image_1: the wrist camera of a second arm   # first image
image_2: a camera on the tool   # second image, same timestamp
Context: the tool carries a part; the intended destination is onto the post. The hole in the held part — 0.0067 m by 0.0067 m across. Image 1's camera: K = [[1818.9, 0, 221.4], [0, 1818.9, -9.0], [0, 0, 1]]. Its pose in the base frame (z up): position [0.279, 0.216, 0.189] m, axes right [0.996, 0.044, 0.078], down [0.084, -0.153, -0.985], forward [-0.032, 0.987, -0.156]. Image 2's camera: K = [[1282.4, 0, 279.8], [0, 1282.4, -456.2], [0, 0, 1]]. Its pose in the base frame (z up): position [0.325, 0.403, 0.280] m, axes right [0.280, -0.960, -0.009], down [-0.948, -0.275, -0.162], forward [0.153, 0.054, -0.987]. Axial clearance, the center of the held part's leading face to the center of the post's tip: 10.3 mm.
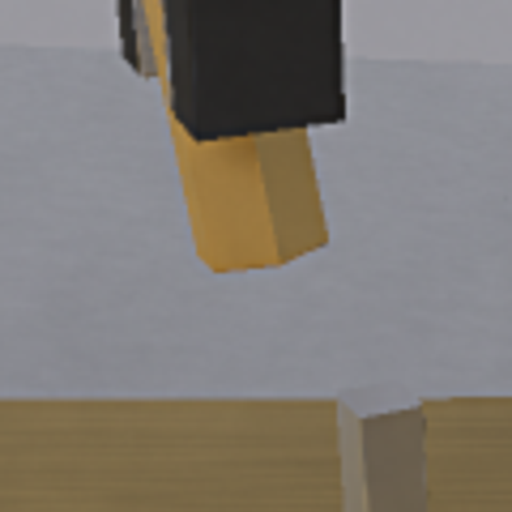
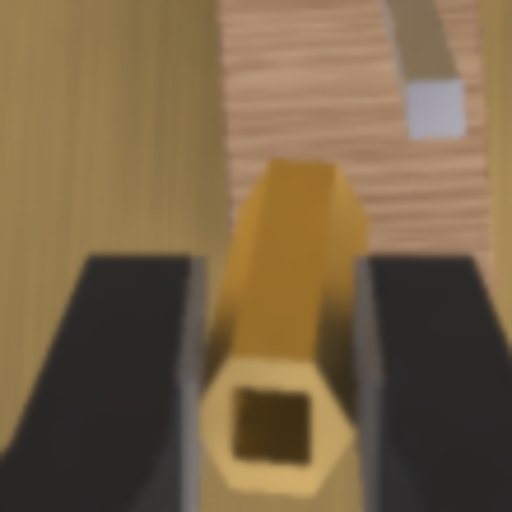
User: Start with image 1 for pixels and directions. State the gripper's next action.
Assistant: Swing the part's tail end 7.4 deg right and 4.8 deg towards the camera, pivoting on its leading end. Turn it 3.2 deg counterclockwise, as seen from its tail end. Shift the part 9.9 mm right and 12.8 mm towards the camera. Then guide it straight on.
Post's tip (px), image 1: (378, 398)
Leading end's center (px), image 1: (263, 251)
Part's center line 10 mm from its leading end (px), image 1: (242, 153)
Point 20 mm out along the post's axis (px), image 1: (365, 190)
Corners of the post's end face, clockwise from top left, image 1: (334, 392), (397, 379), (424, 405), (359, 418)
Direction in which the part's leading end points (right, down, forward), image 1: [0.20, 0.97, 0.11]
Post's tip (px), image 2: (435, 109)
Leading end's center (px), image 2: (304, 212)
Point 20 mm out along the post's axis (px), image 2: (460, 200)
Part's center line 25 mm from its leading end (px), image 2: (276, 393)
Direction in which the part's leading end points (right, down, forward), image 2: [0.11, -0.10, 0.99]
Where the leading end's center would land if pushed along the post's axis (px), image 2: (302, 164)
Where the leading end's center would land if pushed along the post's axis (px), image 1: (270, 349)

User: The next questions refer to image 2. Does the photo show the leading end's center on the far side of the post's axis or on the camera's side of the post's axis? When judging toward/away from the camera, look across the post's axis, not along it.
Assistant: Far side

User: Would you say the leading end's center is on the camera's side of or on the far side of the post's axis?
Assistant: Far side
